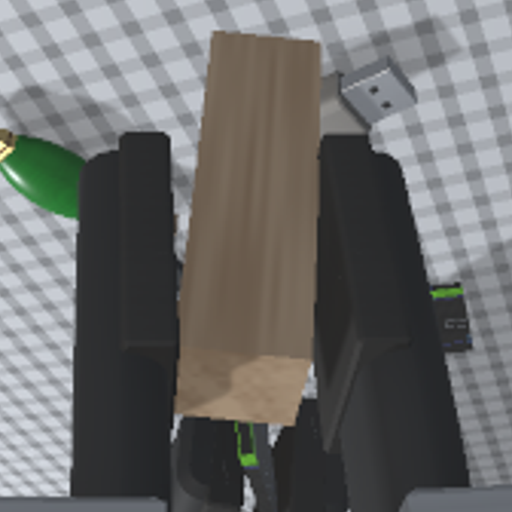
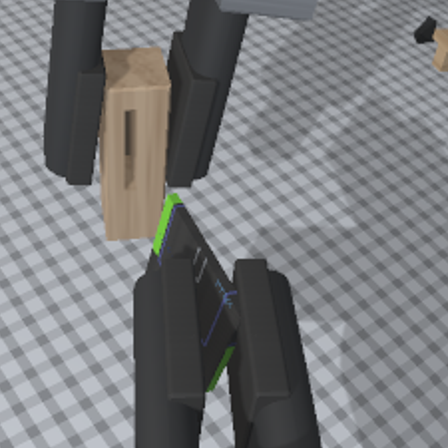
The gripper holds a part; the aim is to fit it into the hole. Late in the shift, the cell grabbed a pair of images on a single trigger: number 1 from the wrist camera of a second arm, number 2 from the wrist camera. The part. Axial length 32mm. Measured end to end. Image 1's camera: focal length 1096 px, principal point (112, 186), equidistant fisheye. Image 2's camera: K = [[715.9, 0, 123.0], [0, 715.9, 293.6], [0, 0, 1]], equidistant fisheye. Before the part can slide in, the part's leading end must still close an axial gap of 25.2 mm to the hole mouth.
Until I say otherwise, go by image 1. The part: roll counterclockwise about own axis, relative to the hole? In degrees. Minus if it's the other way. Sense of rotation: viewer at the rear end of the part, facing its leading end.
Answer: -11

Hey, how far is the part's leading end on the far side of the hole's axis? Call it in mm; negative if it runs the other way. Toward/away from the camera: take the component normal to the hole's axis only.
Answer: 1.6

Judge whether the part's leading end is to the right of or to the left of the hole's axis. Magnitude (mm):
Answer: Right, 2.7 mm

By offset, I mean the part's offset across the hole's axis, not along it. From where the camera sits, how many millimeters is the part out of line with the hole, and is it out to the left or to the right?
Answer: 2.7 mm, to the right

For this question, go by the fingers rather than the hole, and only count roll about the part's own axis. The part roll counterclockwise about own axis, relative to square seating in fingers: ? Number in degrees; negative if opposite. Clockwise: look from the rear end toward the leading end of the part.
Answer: -11

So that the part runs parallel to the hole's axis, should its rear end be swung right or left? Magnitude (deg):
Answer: Left, 14°
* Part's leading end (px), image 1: (238, 383)
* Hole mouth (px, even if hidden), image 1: (232, 294)
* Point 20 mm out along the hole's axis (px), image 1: (221, 372)
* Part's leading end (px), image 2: (159, 235)
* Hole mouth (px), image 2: (130, 152)
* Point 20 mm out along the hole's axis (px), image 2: (142, 214)
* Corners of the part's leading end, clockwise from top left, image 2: (167, 193), (176, 192), (152, 273), (143, 275)
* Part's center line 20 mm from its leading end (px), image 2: (199, 308)
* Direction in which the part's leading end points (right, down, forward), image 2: [-0.36, -0.74, 0.56]
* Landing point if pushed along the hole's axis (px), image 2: (143, 155)
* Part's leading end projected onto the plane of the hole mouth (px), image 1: (255, 287)
